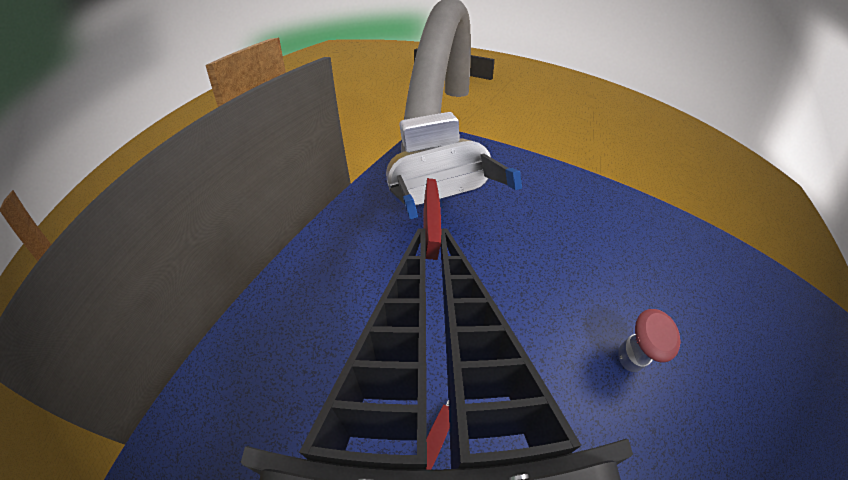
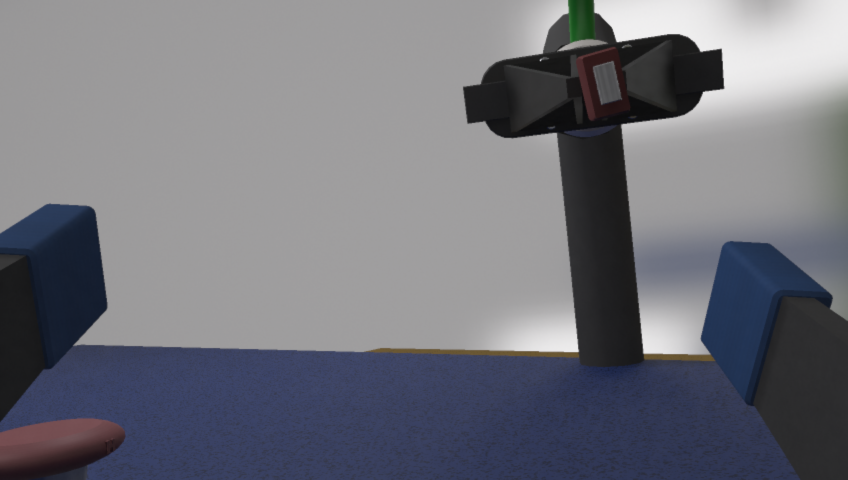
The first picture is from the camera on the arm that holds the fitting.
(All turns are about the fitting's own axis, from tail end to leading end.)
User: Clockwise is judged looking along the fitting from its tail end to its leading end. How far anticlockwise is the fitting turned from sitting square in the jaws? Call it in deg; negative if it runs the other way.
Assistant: -7.5
